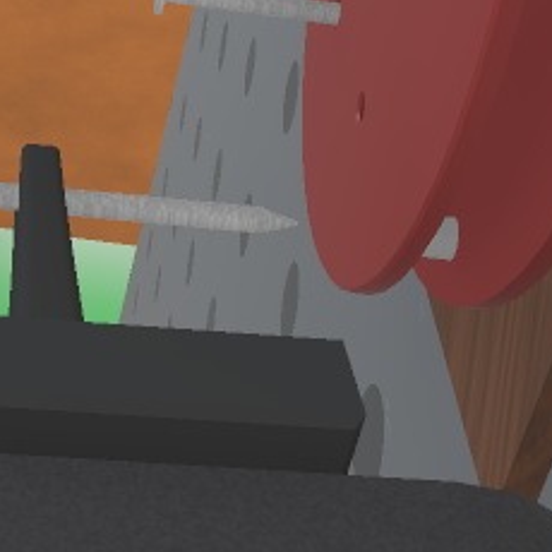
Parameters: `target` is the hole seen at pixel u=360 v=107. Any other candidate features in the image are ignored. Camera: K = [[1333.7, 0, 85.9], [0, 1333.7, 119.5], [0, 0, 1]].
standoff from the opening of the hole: 7.2 mm
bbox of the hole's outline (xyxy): [356, 93, 364, 122]
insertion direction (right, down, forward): [0.99, 0.13, 0.02]
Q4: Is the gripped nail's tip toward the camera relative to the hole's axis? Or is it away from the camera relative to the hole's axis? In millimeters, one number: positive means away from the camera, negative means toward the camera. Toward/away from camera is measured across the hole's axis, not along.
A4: -9.2
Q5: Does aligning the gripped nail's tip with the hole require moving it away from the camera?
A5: yes
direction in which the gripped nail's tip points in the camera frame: [1.00, 0.09, 0.00]
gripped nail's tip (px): [297, 223]
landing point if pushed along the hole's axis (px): [362, 232]
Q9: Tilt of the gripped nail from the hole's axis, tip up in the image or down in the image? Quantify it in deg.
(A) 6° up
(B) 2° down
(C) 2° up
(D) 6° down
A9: C
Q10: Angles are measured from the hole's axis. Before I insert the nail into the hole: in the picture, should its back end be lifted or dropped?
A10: Lifted
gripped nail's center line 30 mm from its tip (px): [27, 198]
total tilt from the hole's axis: 3°
